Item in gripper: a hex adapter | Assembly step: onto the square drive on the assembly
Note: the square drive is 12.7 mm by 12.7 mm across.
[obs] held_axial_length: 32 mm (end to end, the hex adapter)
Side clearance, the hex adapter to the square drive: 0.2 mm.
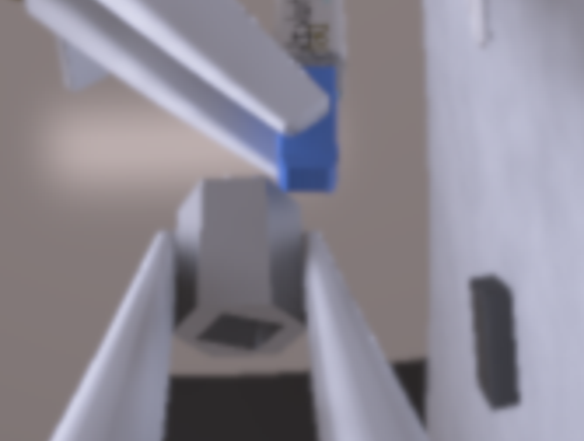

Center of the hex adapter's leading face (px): x=239, y=207
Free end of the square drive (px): x=307, y=180
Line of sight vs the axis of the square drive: 51 deg
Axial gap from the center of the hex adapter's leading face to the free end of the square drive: 2.7 mm
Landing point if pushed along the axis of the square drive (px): x=239, y=198
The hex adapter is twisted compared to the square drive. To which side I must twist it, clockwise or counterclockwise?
Counterclockwise
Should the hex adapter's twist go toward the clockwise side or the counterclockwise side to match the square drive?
counterclockwise
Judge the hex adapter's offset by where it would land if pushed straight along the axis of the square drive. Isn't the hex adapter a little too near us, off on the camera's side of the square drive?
No
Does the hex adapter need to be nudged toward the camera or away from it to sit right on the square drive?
Toward it
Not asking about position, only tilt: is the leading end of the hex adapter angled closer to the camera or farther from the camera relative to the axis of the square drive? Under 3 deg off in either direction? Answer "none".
none
